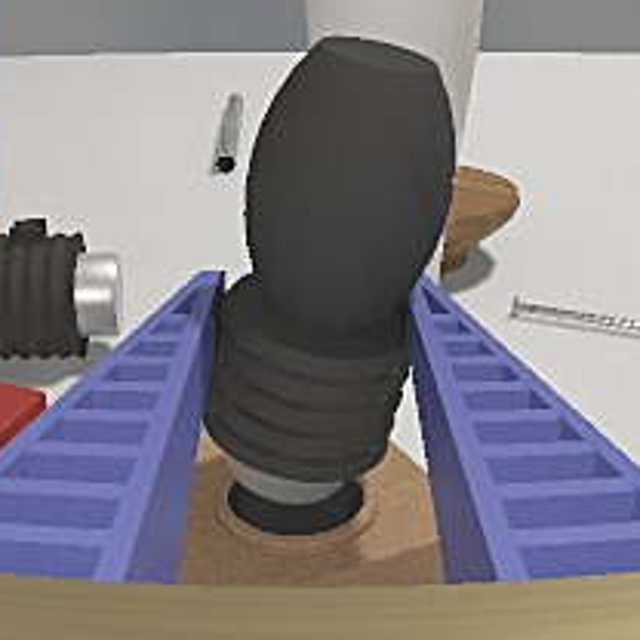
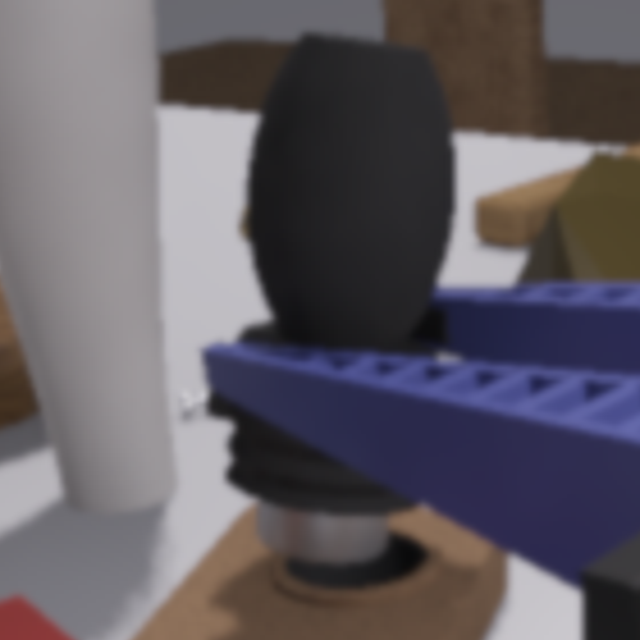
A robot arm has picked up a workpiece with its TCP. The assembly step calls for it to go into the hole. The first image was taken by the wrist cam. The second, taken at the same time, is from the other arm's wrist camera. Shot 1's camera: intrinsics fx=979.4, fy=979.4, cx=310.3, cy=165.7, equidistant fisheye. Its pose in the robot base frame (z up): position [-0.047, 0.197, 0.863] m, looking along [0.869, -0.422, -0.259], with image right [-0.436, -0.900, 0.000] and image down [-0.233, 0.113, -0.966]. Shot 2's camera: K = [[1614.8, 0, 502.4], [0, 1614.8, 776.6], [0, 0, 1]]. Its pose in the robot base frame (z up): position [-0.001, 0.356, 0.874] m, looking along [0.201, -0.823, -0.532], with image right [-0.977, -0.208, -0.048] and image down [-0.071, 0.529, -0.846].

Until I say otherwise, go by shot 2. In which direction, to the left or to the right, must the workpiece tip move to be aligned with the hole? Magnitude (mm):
right, 5.1 mm

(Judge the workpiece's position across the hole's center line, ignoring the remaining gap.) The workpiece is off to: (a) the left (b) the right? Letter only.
a

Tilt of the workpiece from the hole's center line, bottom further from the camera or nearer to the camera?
nearer

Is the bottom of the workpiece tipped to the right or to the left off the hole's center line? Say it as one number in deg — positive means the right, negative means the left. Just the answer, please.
-11

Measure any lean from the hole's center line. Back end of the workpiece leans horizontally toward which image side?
Right

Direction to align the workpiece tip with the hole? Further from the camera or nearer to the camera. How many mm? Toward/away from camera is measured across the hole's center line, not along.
nearer, 2.6 mm

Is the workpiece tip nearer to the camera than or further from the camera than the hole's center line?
further

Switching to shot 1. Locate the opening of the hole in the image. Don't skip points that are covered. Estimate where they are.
(296, 495)

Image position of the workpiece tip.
(285, 466)

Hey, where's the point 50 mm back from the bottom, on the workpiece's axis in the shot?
(349, 187)

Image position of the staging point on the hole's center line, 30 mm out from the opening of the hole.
(294, 327)

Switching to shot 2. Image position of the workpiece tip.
(321, 541)

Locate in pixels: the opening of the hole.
(356, 558)

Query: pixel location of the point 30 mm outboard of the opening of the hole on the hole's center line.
(336, 364)

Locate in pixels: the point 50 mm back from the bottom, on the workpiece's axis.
(351, 197)

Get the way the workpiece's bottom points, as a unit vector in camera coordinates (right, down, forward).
[-0.13, 0.89, 0.44]

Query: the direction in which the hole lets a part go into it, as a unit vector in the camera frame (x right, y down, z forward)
[0.05, 0.85, 0.53]

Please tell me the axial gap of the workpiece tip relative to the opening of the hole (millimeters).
2.1 mm

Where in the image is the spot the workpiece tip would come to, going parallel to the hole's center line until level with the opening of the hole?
(322, 554)

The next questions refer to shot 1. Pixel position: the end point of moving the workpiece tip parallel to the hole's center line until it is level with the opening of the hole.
(285, 477)
